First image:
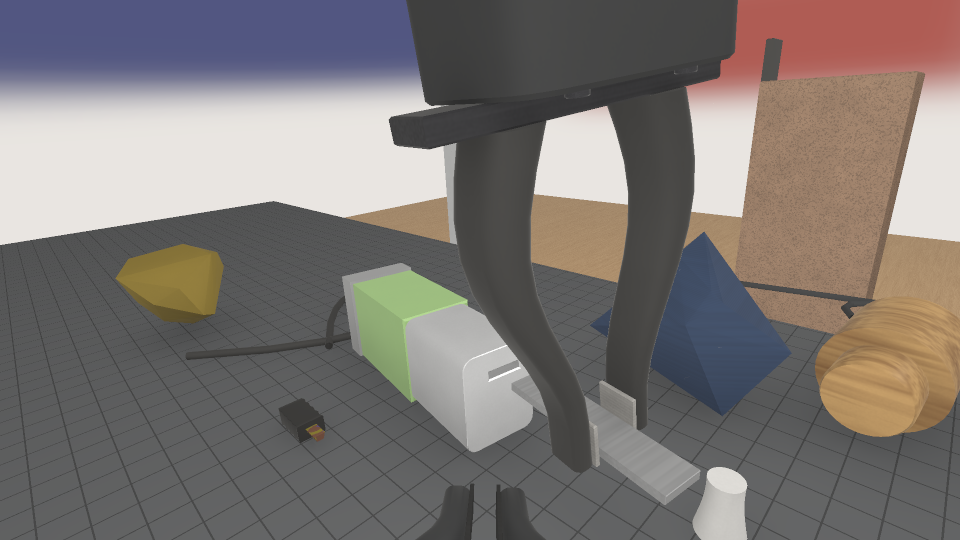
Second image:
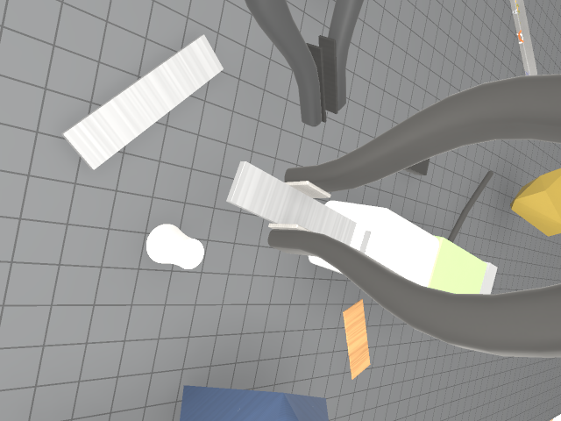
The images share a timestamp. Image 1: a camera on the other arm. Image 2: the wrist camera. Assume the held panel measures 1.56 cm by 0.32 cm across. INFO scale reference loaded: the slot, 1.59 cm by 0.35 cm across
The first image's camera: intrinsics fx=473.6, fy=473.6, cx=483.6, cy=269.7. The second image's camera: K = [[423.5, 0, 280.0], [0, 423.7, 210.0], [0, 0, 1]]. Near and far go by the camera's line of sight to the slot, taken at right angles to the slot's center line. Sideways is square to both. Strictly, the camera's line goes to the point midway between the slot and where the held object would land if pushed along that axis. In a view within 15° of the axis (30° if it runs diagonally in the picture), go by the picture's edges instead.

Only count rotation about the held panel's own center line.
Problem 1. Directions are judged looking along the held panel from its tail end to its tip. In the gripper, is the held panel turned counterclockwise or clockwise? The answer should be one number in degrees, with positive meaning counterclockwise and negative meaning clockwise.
-5.9
